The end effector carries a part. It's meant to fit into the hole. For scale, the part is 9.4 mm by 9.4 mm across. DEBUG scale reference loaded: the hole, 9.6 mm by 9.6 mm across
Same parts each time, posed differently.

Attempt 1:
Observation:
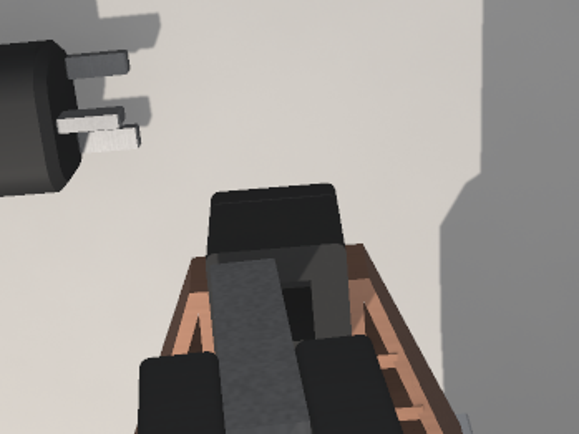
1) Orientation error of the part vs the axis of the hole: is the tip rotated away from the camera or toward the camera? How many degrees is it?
0 degrees
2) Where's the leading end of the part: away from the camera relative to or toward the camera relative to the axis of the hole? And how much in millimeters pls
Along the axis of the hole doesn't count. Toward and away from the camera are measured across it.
toward, 4 mm
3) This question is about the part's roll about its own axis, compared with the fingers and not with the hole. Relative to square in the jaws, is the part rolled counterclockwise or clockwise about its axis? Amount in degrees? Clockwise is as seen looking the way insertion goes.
0 degrees
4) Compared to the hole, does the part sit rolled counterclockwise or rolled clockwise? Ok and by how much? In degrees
0 degrees
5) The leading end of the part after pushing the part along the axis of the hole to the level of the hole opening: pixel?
(244, 286)
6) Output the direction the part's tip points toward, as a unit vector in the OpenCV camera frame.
[-0.11, -0.28, 0.95]

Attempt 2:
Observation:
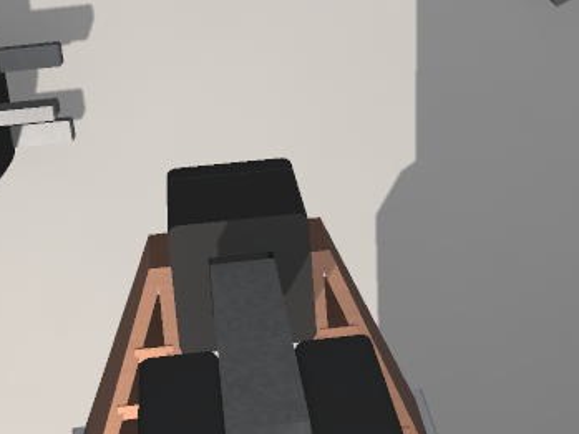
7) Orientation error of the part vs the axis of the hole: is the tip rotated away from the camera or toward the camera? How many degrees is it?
0 degrees
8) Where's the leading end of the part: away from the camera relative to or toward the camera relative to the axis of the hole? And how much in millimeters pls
0 mm
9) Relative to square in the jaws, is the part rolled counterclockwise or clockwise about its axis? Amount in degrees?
0 degrees
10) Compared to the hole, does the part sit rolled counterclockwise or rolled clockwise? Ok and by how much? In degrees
0 degrees
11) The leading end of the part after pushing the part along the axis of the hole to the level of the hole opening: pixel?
(243, 284)
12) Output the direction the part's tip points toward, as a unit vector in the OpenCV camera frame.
[-0.11, -0.28, 0.95]

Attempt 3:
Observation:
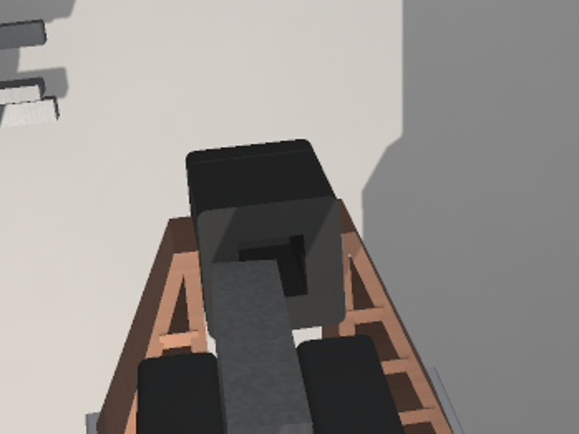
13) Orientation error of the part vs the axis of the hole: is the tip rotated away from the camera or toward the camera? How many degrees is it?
away, 2 degrees
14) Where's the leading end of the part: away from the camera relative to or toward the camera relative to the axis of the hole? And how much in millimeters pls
away, 2 mm
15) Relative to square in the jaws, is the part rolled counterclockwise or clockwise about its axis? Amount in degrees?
clockwise, 3 degrees
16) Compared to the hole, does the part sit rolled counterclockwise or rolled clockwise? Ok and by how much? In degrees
clockwise, 3 degrees
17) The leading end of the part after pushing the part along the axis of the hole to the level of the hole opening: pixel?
(244, 290)
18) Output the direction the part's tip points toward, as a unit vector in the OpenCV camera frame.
[-0.11, -0.28, 0.95]

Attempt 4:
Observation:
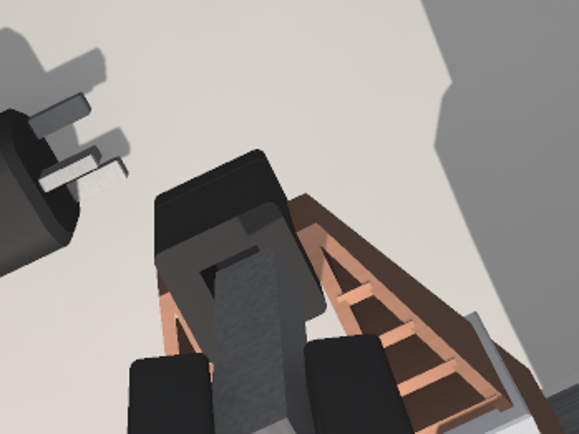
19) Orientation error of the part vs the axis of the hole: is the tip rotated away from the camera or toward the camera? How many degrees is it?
toward, 1 degree
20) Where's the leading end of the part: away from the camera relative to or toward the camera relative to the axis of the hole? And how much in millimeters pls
toward, 3 mm
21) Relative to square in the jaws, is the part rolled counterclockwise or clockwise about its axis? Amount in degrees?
counterclockwise, 22 degrees
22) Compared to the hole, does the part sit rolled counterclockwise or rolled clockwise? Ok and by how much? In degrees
counterclockwise, 1 degree
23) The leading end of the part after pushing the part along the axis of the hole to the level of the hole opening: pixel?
(254, 261)
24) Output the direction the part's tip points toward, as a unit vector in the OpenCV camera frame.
[-0.05, -0.31, 0.95]

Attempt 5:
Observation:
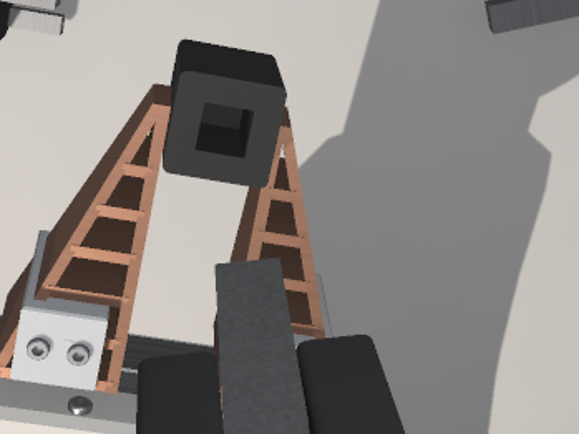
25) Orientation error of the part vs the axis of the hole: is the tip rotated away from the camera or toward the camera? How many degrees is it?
0 degrees
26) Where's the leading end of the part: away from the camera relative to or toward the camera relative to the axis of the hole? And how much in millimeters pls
away, 5 mm
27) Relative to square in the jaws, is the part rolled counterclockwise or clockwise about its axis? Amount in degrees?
0 degrees
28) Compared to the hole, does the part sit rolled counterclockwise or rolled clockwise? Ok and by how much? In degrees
counterclockwise, 16 degrees
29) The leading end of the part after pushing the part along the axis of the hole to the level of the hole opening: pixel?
(228, 154)
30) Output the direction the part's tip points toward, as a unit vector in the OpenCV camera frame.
[-0.09, -0.28, 0.96]

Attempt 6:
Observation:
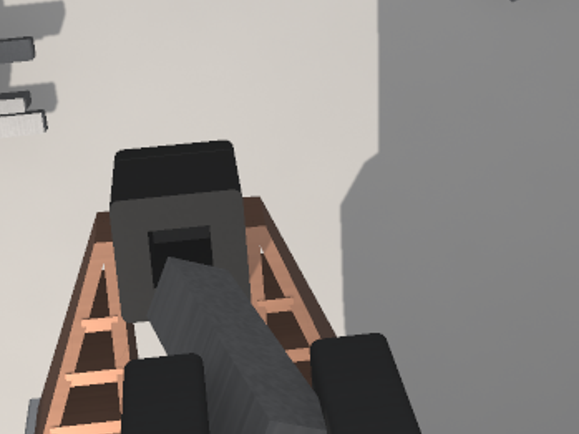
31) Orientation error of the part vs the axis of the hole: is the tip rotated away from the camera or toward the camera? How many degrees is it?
toward, 2 degrees
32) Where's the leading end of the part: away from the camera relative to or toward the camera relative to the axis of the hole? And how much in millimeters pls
toward, 1 mm
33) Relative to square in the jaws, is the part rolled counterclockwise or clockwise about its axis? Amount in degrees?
clockwise, 25 degrees
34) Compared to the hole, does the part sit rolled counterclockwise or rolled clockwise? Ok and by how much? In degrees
clockwise, 25 degrees
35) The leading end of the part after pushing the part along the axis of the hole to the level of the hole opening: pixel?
(185, 249)
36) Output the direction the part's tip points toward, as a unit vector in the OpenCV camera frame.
[-0.34, -0.29, 0.90]

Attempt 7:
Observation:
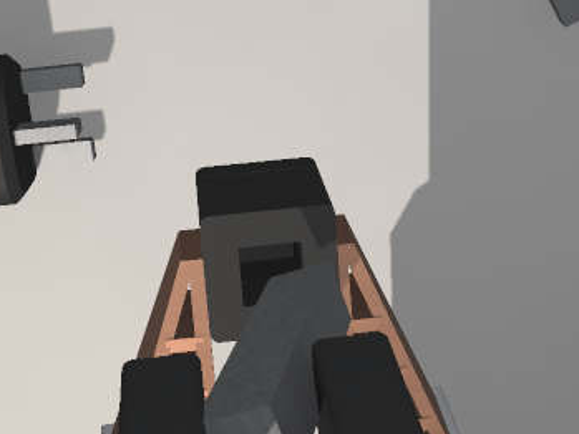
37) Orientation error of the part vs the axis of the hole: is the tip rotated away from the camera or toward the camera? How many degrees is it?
away, 4 degrees
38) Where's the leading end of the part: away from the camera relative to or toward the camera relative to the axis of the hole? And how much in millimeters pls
away, 1 mm
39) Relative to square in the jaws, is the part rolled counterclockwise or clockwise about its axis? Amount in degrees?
counterclockwise, 16 degrees
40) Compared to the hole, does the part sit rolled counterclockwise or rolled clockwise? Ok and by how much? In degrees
counterclockwise, 16 degrees
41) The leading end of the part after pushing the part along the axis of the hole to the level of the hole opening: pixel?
(303, 273)
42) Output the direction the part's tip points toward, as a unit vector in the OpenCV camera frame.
[0.16, -0.23, 0.96]

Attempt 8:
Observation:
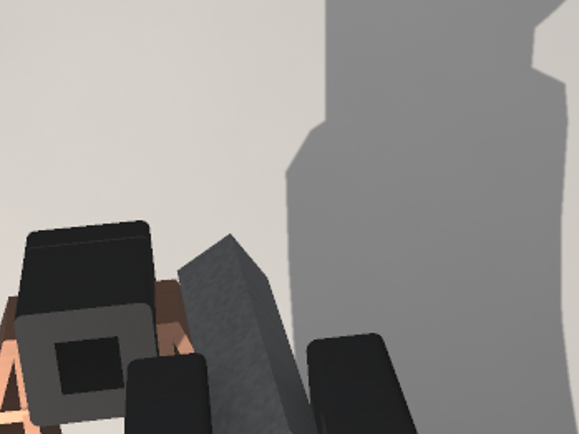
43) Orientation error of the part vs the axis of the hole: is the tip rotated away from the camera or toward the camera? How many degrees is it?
away, 1 degree
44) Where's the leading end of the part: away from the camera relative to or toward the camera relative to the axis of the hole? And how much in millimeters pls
toward, 20 mm
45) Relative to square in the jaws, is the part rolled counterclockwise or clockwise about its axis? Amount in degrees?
counterclockwise, 31 degrees
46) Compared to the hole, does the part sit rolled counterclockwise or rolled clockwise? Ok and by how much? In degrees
counterclockwise, 31 degrees
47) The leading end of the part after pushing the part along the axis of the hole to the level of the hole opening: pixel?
(219, 248)
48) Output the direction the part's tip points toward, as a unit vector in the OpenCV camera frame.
[-0.19, -0.38, 0.90]
